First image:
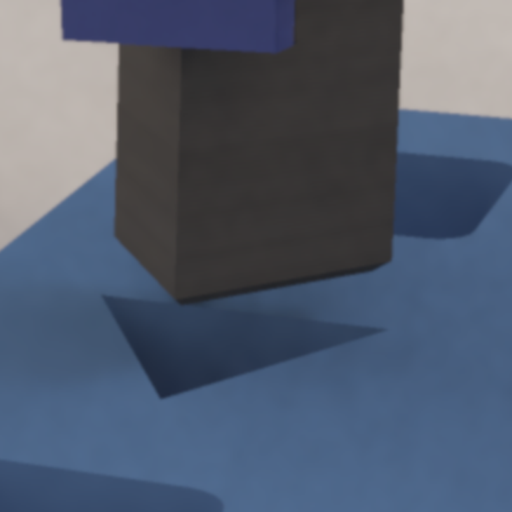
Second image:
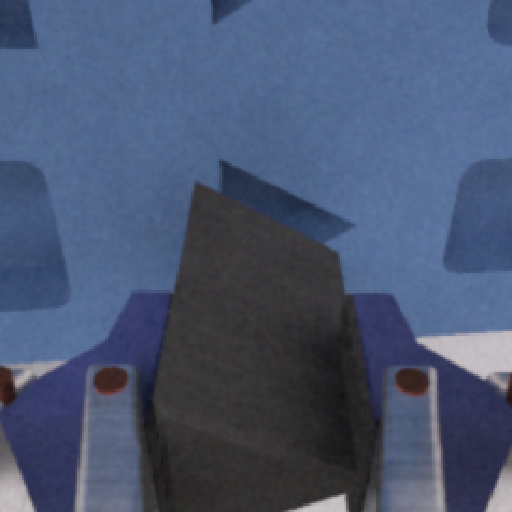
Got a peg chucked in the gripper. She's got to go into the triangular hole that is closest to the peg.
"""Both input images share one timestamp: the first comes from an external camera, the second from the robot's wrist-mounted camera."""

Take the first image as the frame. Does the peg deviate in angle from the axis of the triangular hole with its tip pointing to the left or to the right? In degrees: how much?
Left, 1°
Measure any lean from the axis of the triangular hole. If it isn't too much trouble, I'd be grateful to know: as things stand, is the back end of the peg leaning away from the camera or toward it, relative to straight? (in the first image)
Away
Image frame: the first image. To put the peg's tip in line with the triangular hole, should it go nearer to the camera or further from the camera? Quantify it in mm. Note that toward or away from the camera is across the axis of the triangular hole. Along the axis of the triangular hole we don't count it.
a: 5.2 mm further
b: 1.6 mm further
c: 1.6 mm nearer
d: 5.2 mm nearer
d
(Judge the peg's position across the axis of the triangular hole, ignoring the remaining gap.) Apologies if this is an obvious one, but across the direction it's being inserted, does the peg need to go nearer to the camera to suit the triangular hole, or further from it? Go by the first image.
nearer
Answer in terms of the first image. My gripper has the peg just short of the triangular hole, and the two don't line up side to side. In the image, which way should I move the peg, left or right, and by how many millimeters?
Left, 0.9 mm
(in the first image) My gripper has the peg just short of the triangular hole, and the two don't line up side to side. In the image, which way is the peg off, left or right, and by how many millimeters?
Right, 0.9 mm
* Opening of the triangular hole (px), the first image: (216, 339)
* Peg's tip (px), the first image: (225, 274)
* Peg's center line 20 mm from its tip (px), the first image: (231, 102)
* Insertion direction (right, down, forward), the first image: [0.03, 0.95, 0.33]
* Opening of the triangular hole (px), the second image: (268, 229)
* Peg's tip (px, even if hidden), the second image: (246, 248)
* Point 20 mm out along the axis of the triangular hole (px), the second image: (279, 284)
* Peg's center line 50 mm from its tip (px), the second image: (238, 443)
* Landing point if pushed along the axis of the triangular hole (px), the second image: (244, 233)
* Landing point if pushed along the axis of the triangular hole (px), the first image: (224, 324)
